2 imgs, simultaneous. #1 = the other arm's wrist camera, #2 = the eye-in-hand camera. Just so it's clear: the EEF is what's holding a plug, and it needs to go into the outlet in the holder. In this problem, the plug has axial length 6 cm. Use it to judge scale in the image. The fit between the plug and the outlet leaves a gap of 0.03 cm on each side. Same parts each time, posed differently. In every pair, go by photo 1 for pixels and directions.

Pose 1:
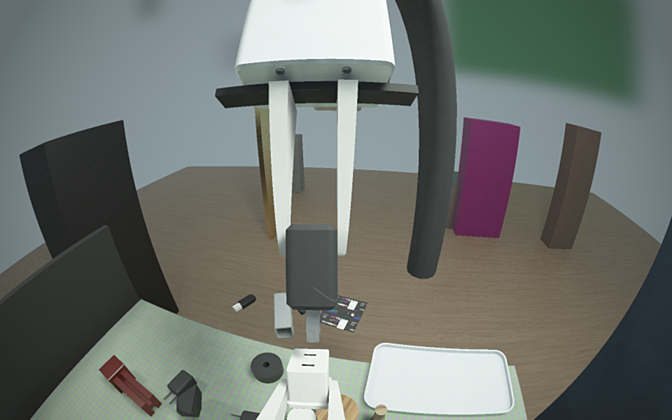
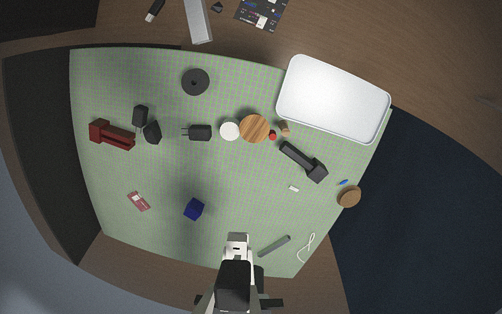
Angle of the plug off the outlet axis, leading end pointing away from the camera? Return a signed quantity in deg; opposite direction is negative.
0
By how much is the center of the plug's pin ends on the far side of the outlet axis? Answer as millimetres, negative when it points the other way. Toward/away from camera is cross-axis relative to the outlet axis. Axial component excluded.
-0.4
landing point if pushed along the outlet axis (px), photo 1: (314, 360)
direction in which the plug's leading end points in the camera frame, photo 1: [0.00, 1.00, -0.08]

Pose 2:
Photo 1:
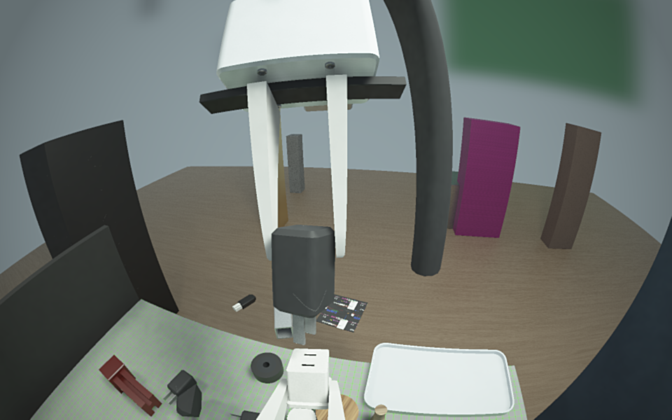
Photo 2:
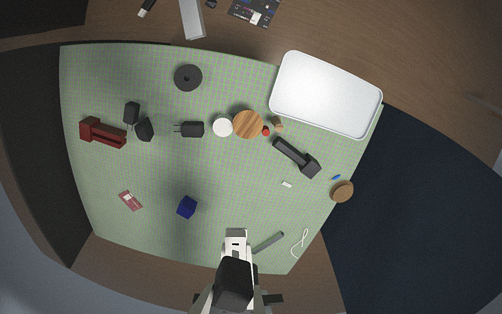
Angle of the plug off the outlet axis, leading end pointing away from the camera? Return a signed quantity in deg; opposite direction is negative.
+7
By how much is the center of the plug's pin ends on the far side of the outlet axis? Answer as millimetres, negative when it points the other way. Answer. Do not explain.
+0.4
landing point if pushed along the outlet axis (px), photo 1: (305, 359)
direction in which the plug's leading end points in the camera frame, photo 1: [-0.02, 1.00, 0.04]

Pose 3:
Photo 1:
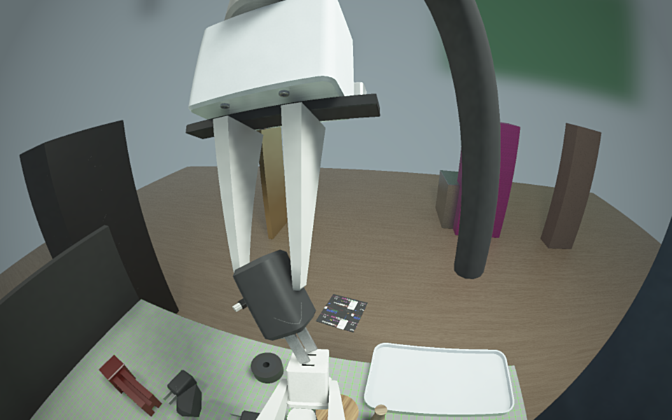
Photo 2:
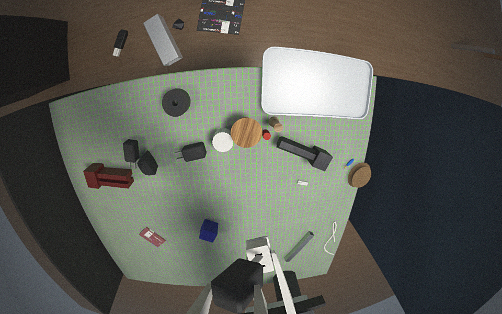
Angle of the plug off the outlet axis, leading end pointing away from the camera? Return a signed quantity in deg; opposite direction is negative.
-4
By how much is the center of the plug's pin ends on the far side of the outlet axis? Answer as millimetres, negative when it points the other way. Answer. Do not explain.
+0.2
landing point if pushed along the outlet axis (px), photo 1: (309, 359)
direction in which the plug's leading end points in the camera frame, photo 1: [0.44, 0.89, -0.08]

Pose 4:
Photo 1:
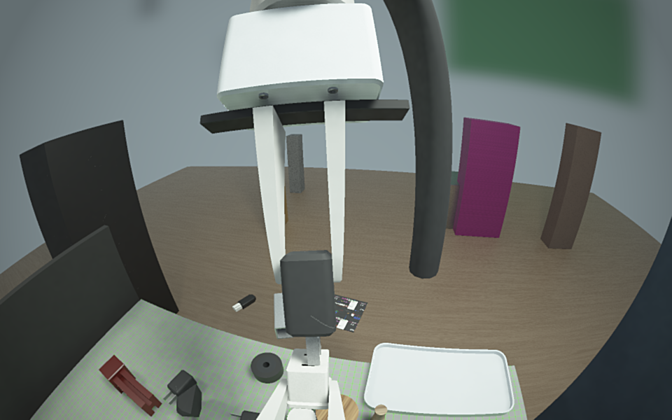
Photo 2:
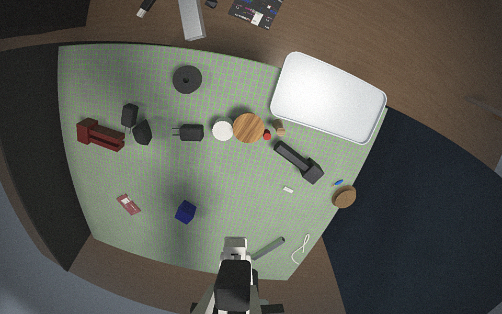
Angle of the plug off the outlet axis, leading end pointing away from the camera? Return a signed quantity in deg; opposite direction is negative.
0
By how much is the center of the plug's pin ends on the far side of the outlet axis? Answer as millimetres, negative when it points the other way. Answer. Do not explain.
-0.8
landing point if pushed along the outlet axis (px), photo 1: (315, 360)
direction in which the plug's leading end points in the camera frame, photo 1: [0.05, 1.00, -0.07]

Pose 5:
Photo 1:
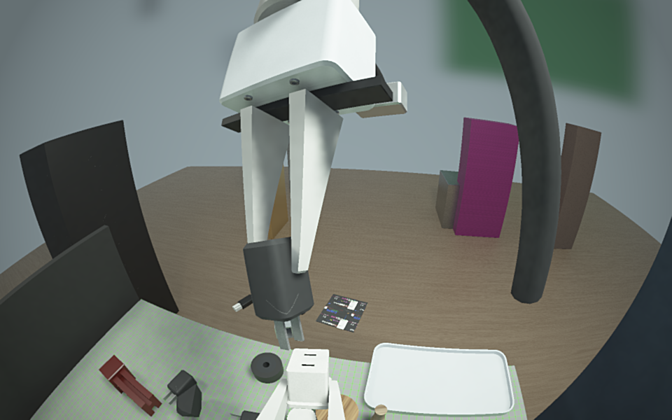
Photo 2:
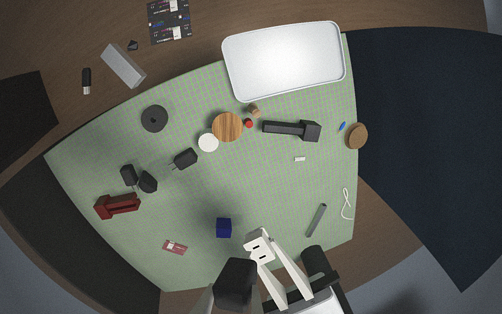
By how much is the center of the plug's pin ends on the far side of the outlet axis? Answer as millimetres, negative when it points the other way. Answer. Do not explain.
+5.0
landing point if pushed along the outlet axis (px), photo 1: (293, 356)
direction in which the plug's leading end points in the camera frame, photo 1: [0.16, 0.98, -0.07]

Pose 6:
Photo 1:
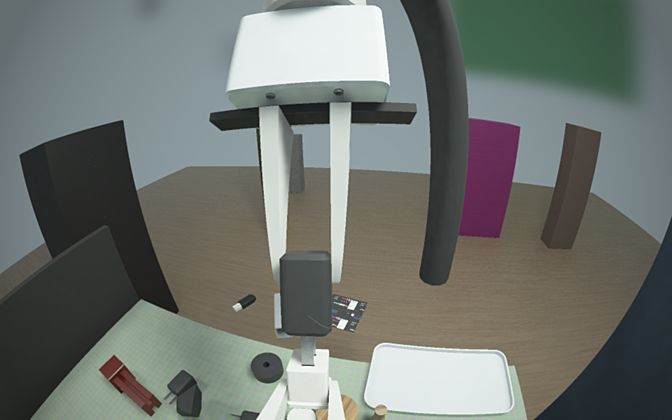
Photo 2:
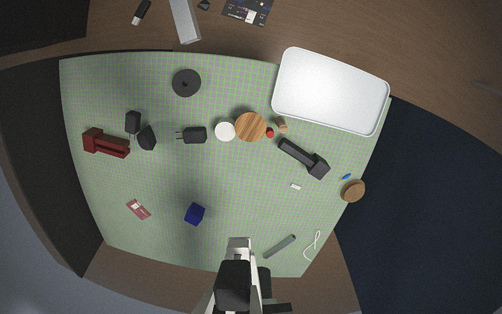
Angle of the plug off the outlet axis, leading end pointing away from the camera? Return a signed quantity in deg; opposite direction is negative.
0
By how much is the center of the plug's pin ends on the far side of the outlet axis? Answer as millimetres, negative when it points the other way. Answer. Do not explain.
0.0
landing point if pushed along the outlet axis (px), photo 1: (309, 359)
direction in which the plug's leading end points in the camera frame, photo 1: [0.00, 1.00, -0.08]
